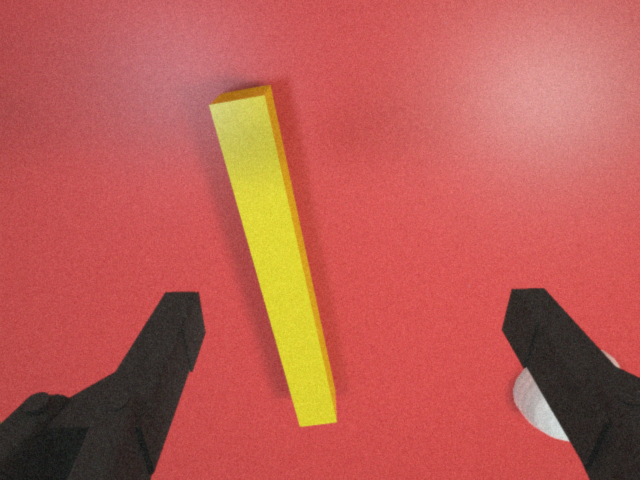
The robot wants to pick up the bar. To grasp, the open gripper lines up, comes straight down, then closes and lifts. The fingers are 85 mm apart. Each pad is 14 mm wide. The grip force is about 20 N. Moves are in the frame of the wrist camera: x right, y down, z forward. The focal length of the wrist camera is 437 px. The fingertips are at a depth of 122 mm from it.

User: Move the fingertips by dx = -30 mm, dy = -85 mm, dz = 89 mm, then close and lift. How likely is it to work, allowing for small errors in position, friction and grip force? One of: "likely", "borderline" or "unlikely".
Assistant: likely

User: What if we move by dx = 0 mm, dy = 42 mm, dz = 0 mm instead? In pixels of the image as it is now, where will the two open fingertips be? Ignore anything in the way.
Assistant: (202, 462) and (506, 459)

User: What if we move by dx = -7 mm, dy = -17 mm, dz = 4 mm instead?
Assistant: (179, 249) and (474, 247)
